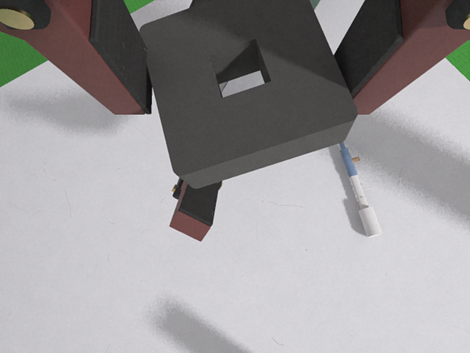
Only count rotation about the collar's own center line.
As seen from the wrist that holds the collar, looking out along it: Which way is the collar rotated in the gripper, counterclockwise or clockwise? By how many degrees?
16.1 degrees counterclockwise

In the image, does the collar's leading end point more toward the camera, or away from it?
away

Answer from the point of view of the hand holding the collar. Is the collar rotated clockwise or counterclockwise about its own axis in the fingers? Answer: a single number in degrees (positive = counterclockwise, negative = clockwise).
+16.1

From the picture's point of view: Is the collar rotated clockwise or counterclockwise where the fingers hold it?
counterclockwise
